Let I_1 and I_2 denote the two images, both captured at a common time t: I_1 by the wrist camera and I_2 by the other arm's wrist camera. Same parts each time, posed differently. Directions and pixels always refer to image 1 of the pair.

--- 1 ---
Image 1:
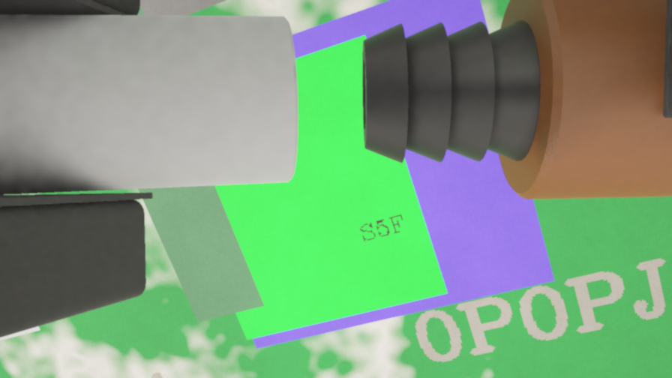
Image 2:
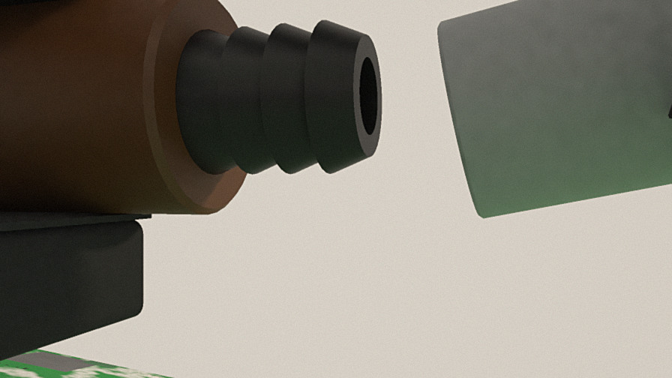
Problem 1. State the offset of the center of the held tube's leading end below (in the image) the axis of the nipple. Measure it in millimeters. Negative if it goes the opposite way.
0

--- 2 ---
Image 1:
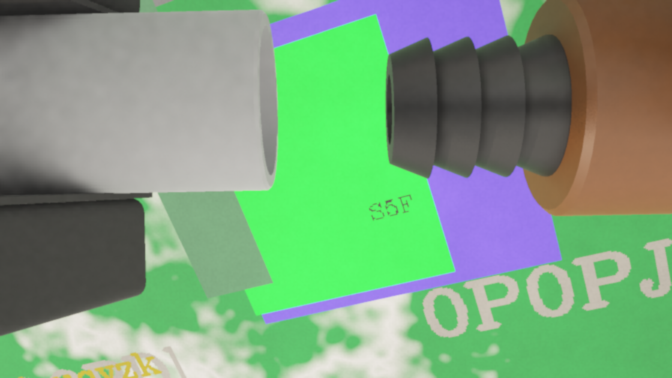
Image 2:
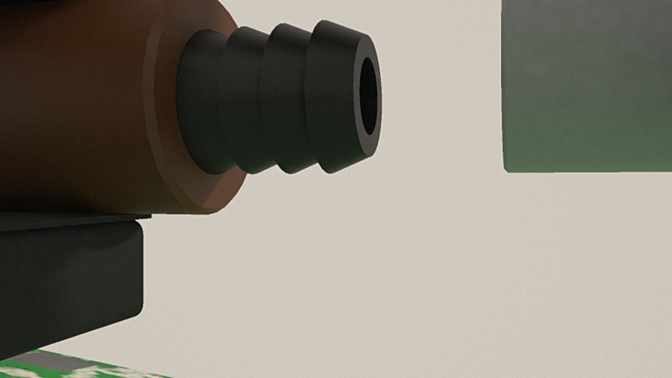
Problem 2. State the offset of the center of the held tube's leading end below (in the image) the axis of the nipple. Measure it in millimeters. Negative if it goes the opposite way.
-1

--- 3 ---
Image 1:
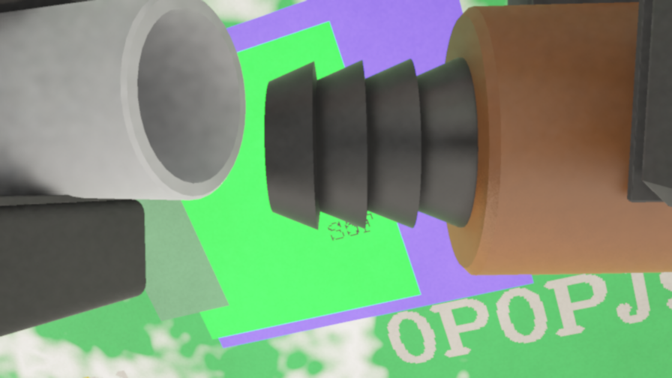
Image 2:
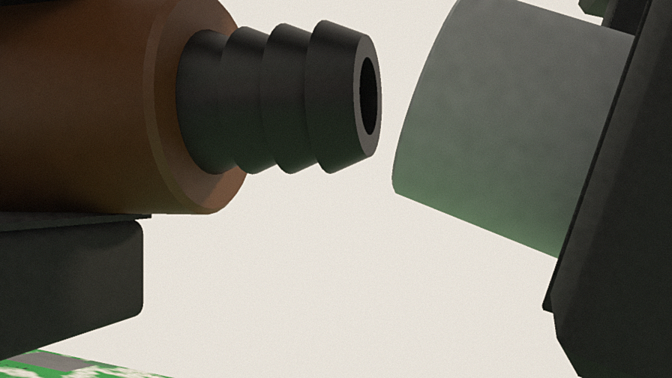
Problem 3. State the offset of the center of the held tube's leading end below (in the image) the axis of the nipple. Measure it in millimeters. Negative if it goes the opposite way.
-4
